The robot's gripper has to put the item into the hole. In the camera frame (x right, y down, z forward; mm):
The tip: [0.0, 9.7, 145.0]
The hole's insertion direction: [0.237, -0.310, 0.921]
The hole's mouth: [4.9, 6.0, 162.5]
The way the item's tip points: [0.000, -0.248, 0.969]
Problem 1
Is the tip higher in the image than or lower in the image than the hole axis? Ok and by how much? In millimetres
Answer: 2.2 mm higher
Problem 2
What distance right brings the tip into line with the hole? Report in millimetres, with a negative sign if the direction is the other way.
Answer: +0.5
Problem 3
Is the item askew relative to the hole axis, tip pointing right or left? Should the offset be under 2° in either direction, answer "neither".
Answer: left
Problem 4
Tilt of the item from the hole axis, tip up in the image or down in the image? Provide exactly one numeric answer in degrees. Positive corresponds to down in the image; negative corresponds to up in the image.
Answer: +4
